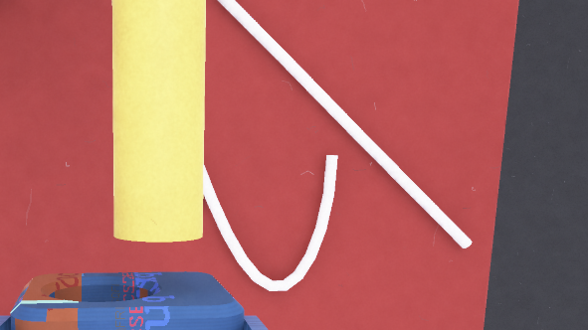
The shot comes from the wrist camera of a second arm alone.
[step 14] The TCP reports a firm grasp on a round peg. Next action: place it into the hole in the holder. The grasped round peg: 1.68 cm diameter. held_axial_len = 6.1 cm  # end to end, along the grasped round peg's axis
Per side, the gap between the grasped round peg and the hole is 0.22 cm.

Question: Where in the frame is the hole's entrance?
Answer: x=101, y=287
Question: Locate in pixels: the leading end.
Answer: x=158, y=235
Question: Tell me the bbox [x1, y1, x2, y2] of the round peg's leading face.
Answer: [114, 230, 202, 242]
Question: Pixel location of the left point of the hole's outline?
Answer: x=48, y=288
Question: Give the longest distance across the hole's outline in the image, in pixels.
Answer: 106 px
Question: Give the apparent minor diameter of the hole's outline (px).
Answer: 22 px
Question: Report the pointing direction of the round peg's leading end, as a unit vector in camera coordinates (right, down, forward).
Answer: [0.00, 0.99, 0.16]
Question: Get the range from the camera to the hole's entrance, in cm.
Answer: 12.6 cm
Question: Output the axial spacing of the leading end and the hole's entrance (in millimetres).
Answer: 11 mm
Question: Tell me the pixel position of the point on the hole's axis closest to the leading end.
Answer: x=101, y=232
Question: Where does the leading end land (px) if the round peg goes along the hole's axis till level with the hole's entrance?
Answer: x=158, y=293
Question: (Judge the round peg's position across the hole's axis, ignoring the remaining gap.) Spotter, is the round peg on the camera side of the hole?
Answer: Yes
